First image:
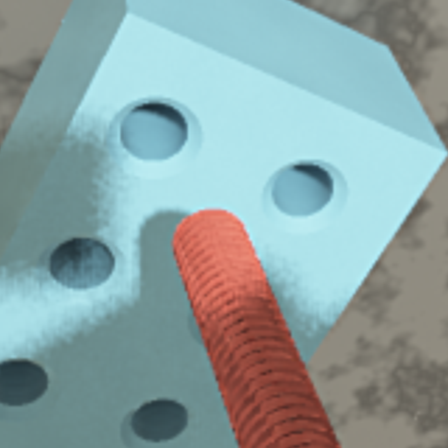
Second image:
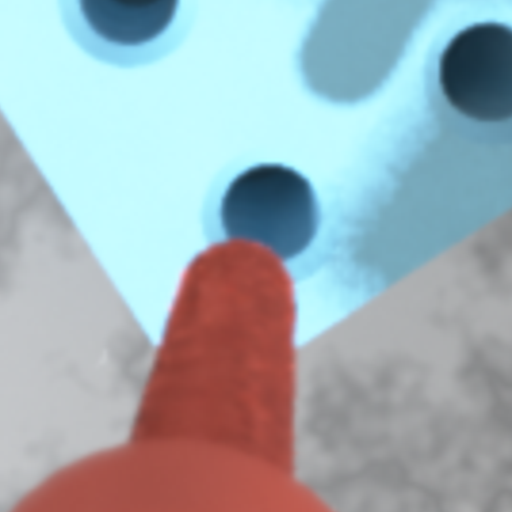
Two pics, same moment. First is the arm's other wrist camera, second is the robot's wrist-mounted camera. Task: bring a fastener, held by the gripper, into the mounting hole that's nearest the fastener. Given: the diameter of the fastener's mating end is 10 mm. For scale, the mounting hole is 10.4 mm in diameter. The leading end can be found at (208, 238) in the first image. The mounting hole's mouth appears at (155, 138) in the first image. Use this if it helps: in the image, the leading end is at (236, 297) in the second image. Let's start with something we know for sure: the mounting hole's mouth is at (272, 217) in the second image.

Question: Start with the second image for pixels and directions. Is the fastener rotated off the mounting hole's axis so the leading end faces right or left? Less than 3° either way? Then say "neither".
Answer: Right
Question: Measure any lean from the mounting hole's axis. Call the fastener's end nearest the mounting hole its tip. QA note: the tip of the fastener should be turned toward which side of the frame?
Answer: Left
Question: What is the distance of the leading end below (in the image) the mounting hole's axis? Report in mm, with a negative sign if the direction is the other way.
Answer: -0.9
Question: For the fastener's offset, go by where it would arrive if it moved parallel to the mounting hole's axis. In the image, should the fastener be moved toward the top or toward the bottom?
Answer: Bottom
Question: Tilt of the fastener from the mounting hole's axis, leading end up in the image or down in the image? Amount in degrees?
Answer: 1° down
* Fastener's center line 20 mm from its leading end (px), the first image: (243, 328)
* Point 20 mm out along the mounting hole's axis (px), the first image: (166, 209)
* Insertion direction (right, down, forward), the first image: [-0.24, -0.54, 0.81]
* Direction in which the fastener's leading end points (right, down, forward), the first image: [-0.33, -0.51, 0.79]
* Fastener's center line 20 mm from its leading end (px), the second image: (223, 377)
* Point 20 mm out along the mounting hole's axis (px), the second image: (287, 272)
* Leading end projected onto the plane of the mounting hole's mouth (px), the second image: (223, 208)
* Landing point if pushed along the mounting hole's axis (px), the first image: (186, 127)
